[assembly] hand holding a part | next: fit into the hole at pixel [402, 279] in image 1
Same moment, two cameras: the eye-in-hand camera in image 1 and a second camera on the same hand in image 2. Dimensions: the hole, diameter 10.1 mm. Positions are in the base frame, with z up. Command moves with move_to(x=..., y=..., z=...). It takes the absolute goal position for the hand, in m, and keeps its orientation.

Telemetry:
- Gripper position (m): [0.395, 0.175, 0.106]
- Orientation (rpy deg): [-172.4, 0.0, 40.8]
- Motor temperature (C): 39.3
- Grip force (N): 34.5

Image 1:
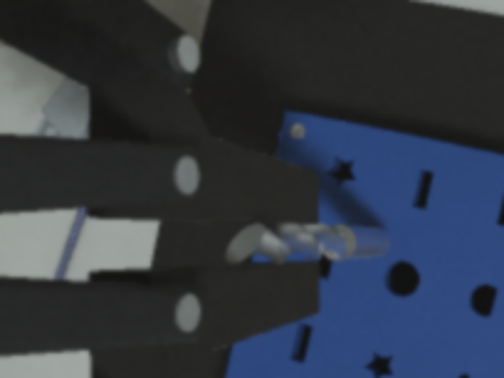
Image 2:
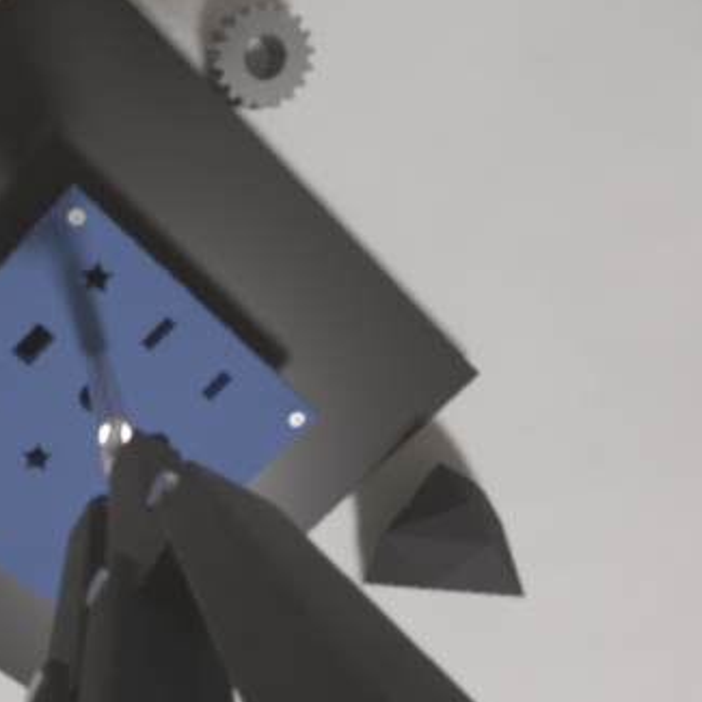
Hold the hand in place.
move_to(x=0.395, y=0.175, z=0.106)
